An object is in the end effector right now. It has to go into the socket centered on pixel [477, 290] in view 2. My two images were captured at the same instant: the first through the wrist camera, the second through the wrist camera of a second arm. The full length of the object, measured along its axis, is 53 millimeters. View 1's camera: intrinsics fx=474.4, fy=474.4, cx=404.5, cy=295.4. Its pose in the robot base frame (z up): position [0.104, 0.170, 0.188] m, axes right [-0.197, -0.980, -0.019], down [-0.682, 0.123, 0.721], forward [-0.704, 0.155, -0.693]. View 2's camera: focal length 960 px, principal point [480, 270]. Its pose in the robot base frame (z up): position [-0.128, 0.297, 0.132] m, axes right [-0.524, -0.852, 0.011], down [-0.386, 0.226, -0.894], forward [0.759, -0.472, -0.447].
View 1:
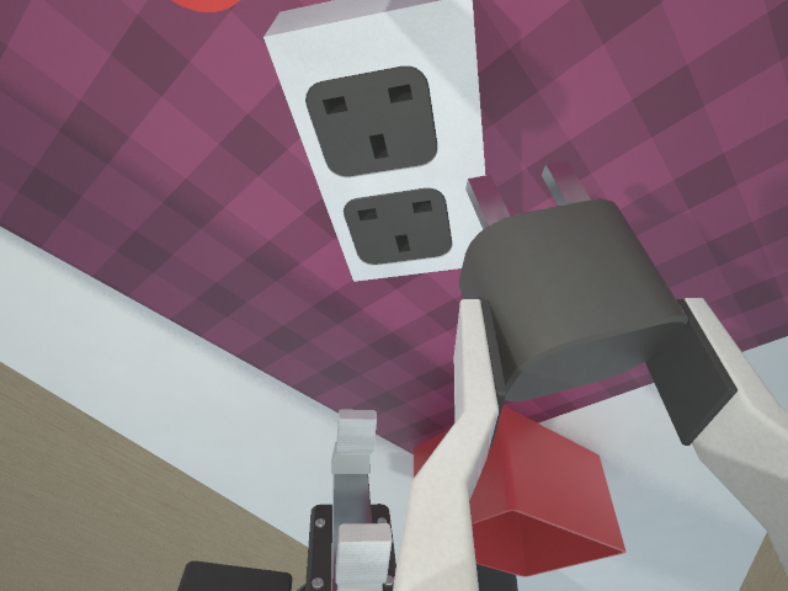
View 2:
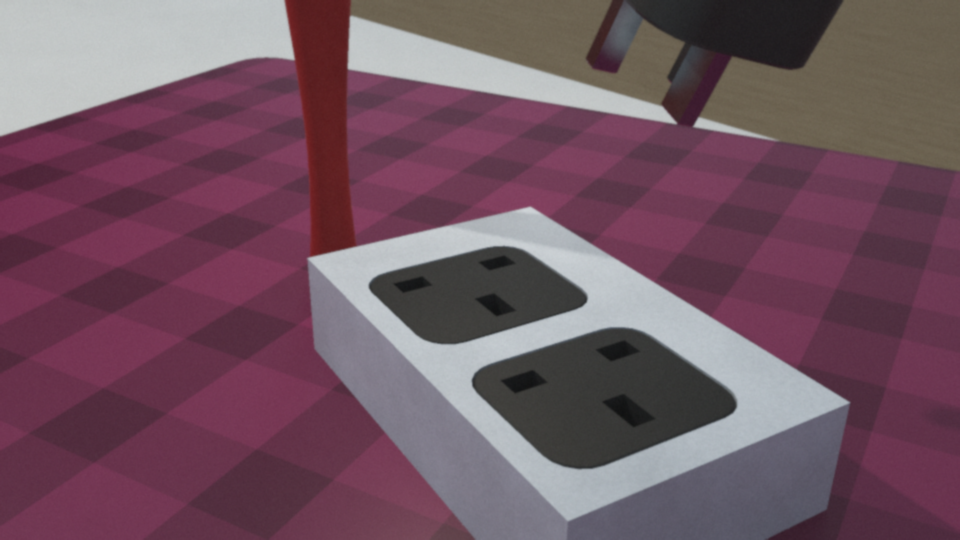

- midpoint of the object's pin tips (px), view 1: [508, 197]
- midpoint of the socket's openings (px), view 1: [374, 126]
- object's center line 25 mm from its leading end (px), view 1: [543, 268]
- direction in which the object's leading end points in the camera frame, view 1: [-0.26, -0.84, 0.48]
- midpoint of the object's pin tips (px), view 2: [660, 98]
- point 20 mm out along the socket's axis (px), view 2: [478, 206]
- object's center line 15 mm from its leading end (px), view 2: [693, 35]
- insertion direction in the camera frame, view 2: [-0.01, 0.89, 0.45]
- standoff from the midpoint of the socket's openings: 39.7 mm
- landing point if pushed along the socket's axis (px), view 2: [644, 265]
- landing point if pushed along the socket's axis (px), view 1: [493, 130]
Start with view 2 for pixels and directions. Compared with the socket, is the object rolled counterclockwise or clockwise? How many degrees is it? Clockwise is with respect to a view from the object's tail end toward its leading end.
10.6 deg clockwise
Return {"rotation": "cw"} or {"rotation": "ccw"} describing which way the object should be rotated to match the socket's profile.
{"rotation": "ccw"}
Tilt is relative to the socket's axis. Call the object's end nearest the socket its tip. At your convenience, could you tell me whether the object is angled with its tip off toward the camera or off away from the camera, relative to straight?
Away
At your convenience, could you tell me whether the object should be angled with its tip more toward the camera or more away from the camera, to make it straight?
Toward
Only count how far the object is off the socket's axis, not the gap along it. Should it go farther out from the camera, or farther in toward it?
Farther in toward the camera, 17.0 mm.
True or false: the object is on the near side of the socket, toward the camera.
False
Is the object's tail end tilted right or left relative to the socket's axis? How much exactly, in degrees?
20.7 deg right
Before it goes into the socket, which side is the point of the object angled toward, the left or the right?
It's angled toward the left.
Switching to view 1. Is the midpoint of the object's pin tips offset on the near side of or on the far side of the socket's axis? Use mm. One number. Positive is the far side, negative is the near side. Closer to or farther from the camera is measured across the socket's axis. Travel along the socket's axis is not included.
4.6
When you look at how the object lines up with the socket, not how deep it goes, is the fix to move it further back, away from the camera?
No
